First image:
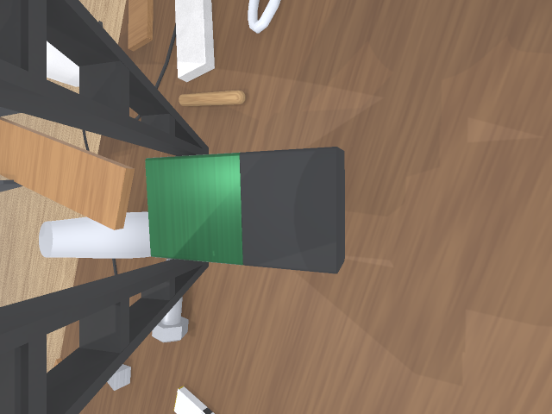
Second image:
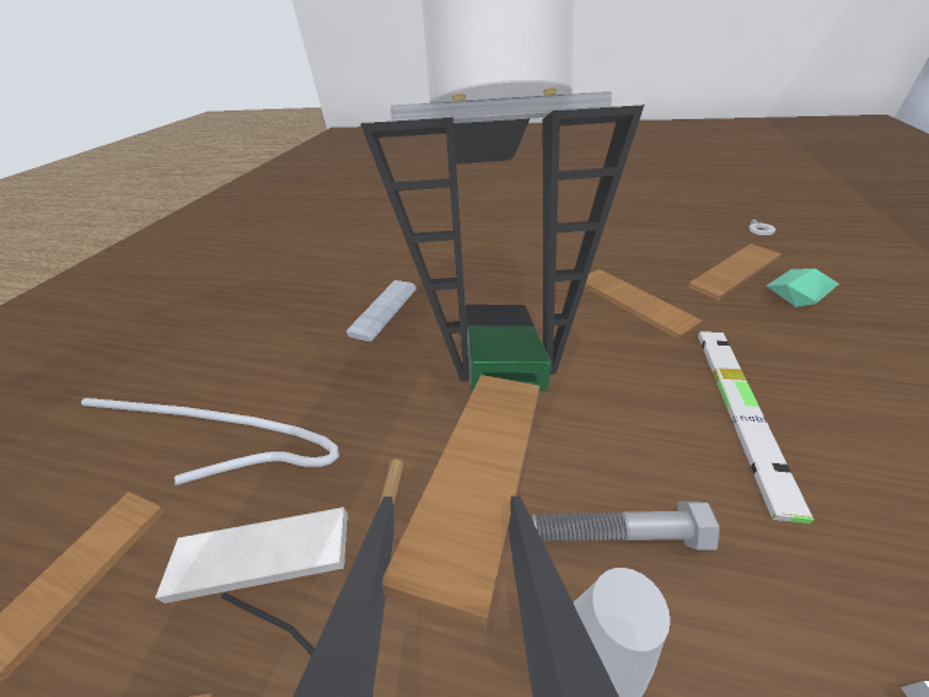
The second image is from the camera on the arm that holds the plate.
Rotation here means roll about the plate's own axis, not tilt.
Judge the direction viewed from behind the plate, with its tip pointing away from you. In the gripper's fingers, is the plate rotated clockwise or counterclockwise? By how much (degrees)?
0°

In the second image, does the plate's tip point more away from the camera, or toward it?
away

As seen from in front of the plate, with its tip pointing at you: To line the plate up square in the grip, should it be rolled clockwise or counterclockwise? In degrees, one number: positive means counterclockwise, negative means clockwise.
0

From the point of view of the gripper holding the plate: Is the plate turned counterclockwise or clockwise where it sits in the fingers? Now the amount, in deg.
0°
